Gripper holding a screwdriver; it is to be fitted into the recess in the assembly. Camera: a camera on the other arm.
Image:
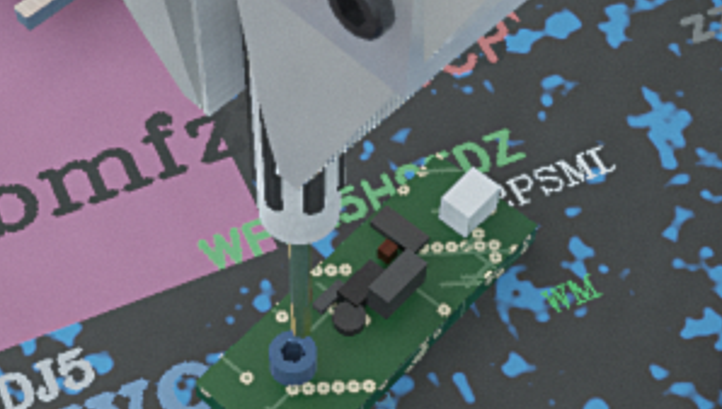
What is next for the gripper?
Roll the screwdriver 3° anticlockwise, as seen from its back end. Shift the screwdriver 1 mm to the left and 1 mm nearer to the camera. Then guide it straight in.
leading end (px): (301, 331)
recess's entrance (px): (292, 351)
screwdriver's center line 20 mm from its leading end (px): (300, 263)
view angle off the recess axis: 28°
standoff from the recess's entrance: 4 mm
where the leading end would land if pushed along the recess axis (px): (302, 343)
